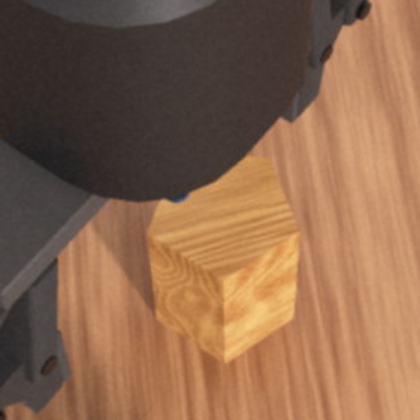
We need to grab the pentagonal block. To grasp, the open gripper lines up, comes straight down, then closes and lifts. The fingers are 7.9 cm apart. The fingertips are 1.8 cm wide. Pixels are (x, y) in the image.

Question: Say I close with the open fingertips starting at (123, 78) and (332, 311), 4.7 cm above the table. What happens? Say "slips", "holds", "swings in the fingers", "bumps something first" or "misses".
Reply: misses
